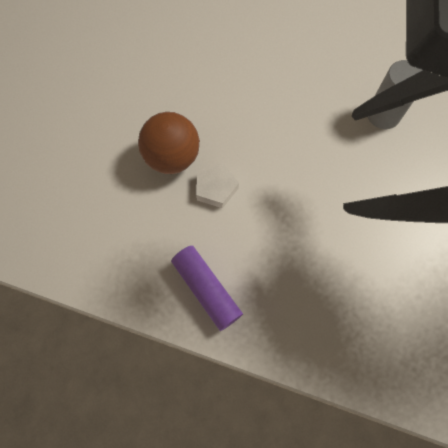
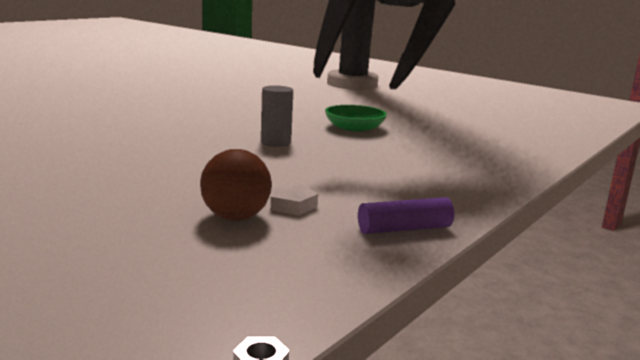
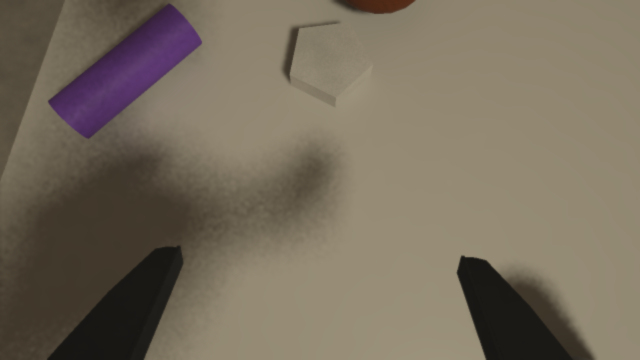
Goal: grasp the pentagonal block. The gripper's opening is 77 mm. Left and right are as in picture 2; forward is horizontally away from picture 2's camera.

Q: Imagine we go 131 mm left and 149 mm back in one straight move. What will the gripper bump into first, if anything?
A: Nothing
